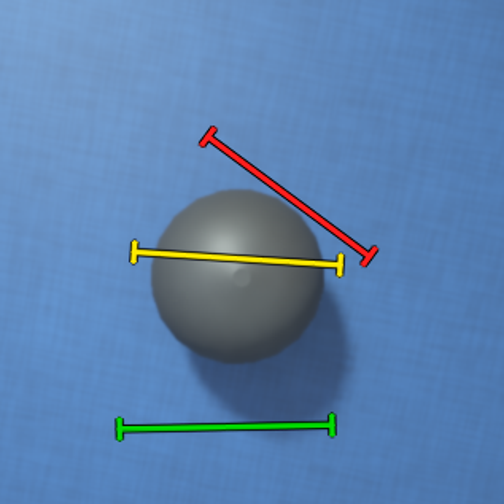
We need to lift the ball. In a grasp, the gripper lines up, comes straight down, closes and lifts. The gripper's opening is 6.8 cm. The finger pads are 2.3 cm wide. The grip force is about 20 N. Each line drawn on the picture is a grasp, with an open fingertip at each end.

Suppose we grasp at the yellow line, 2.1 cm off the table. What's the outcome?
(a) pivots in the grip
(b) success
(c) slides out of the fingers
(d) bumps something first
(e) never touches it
b
